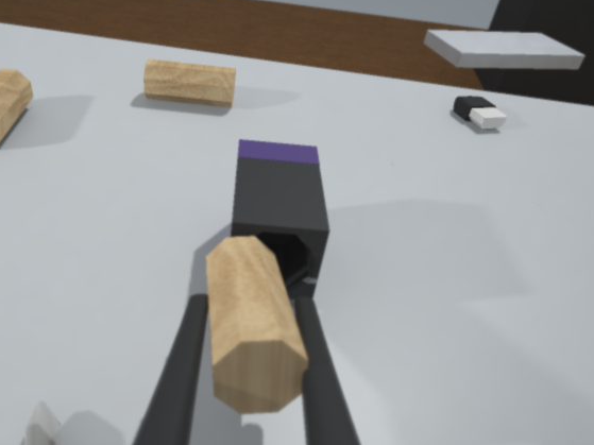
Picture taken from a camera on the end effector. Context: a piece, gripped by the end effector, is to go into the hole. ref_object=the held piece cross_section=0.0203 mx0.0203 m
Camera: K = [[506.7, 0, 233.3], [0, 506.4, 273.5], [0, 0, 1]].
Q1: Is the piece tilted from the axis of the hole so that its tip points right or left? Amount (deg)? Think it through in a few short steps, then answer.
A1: Tip at [240, 267]
50 mm back along its center line: [259, 376]
If it were straight, that would be at [231, 408]
The difference has a component of 28.1 px right
At about 4.49 px/mm, that's 28.1 / 4.49 = 6.3 mm
Its tail end leans asin(6.3 / 50) = 7° that way, so its tip points left
Answer: Left, 7°
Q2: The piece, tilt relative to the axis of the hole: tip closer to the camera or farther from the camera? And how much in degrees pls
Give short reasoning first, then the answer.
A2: Tip at [240, 267]
50 mm back along its center line: [259, 376]
If it were straight, that would be at [231, 408]
The difference has a component of 27.8 px closer to the camera
At about 2.7 px/mm, that's 27.8 / 2.7 = 10.3 mm
Its tail end leans asin(10.3 / 50) = 12° that way, so its tip points farther from the camera
Answer: Farther, 12°
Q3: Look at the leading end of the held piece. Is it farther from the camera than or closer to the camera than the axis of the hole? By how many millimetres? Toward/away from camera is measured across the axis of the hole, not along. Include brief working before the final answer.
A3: Tip at [240, 267], hole at [274, 264]
Gap along the axis ≈ 4.7 mm
Pushed straight in, it lands at [240, 257]
Its miss has a component of 5.8 px closer to the camera
Scale that way ≈ 2.48 px/mm
Offset = 5.8 / 2.48 = 2.3 mm
Answer: Closer, 2.3 mm
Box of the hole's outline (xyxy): [237, 233, 313, 291]
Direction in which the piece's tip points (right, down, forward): [-0.07, -0.48, 0.87]
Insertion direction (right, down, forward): [0.05, -0.66, 0.75]
